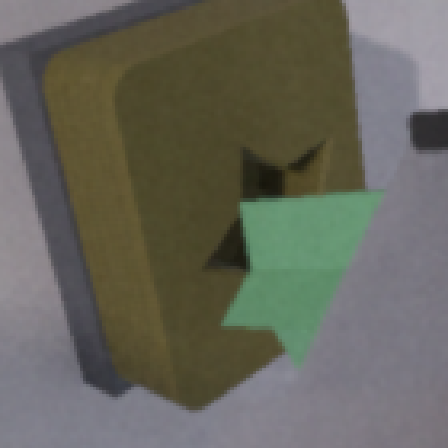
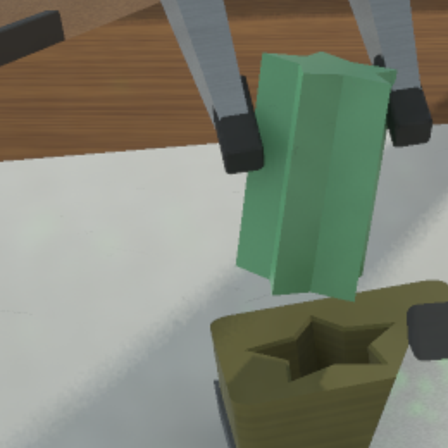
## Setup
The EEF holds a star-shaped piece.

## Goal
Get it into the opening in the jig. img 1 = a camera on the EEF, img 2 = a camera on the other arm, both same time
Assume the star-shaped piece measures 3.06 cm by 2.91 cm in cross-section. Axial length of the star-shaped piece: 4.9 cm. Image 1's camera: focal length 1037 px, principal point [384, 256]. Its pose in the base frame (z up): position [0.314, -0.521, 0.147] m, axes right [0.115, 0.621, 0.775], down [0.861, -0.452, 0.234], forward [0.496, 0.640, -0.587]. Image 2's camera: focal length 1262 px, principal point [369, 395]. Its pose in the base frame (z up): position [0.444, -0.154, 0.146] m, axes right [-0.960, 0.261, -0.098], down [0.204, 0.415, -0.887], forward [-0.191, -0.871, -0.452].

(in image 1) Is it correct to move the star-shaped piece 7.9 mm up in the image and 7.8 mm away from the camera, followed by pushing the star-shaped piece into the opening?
No. Tilt the star-shaped piece's rear end 13 degrees down in the image and 9 degrees away from the camera, pivoting on its tip. Then make that move, and guide it straight in.

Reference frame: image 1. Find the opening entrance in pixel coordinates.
[281, 225]

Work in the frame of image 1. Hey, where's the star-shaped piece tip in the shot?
[293, 278]

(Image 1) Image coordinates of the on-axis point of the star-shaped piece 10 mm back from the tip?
[337, 279]

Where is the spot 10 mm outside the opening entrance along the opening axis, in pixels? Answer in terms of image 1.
[324, 238]

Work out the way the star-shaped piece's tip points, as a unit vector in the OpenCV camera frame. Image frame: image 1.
[-0.73, 0.01, 0.68]

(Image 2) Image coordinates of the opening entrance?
[325, 345]

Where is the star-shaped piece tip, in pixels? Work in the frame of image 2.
[303, 278]

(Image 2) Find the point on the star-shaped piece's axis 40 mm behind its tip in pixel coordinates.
[329, 107]

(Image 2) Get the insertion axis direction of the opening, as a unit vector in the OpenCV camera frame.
[0.10, 0.89, 0.45]

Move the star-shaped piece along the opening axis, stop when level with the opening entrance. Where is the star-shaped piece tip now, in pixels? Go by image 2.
[310, 328]

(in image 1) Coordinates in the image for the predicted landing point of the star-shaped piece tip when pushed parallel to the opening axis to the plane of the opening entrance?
[237, 259]
